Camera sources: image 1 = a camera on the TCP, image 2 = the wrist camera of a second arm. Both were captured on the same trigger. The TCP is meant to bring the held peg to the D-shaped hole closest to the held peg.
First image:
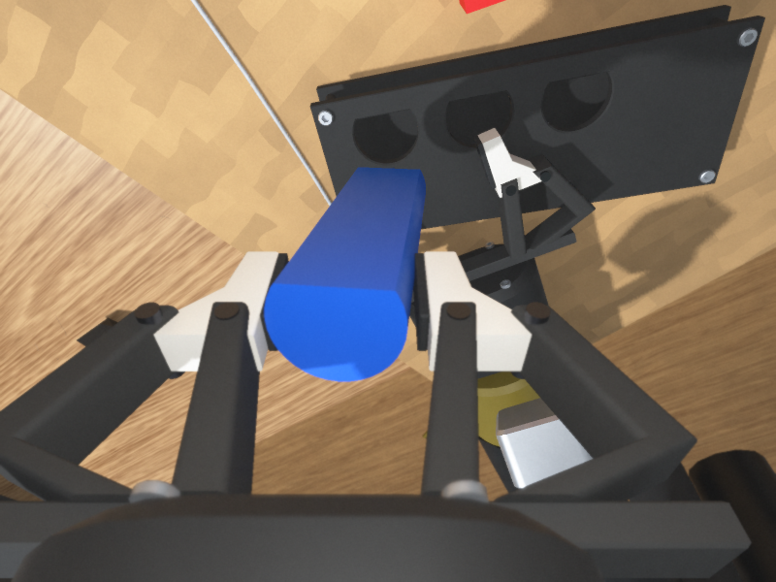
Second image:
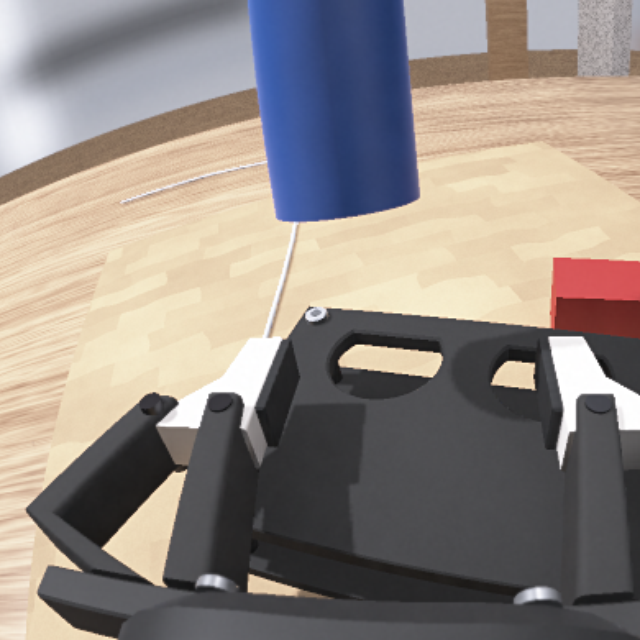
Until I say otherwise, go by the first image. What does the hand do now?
Tilt the held peg's tail end 6 degrees to the right and 13 degrees further from the camera, pivoting on its tip. Roll it 11 degrees anticlockwise, as seen from its tail end. Move the held peg 1.1 mm to the left and 4.3 mm nearer to the camera. Then push it straight in.
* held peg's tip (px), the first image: [388, 189]
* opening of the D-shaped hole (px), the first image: [386, 133]
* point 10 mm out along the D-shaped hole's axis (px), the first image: [386, 143]
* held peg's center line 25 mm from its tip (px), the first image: [380, 210]
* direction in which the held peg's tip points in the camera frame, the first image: [0.11, -0.46, 0.88]
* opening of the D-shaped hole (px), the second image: [384, 355]
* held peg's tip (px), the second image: [347, 203]
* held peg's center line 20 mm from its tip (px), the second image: [335, 101]
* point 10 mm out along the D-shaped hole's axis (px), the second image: [378, 323]
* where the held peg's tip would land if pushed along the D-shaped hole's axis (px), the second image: [380, 367]
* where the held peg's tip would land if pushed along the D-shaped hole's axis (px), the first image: [388, 143]
